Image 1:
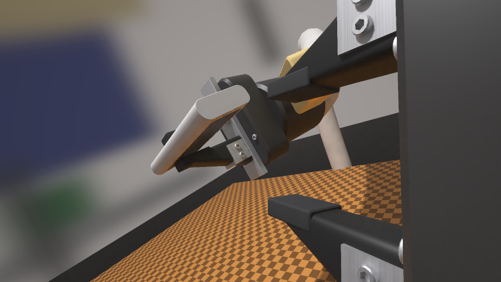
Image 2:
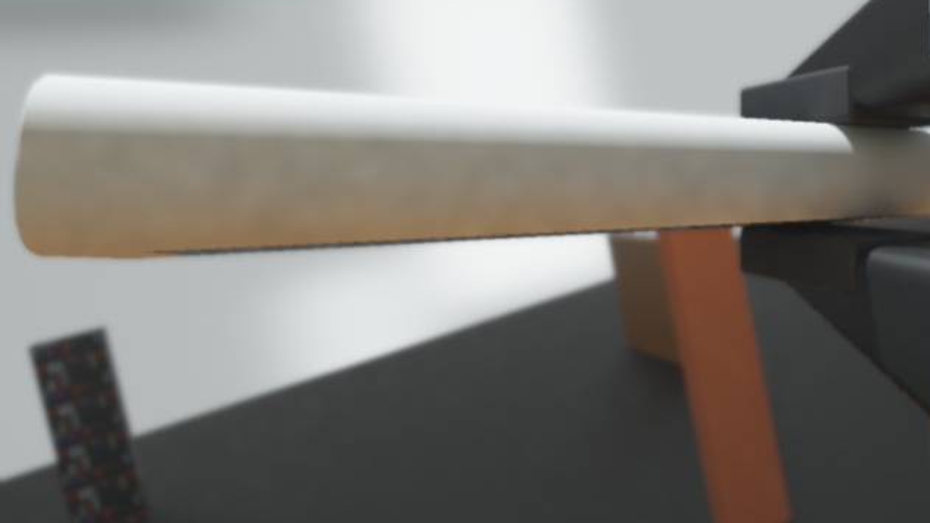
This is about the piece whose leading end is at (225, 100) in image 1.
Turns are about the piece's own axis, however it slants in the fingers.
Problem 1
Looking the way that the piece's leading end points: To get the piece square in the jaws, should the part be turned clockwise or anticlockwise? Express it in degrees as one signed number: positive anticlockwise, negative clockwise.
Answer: 6
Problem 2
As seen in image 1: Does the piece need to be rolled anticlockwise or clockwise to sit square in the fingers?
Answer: clockwise
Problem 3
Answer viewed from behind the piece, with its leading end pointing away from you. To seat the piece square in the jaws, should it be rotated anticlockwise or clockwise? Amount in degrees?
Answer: anticlockwise, 6°
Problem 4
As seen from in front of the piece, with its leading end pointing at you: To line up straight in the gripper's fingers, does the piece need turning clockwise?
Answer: yes
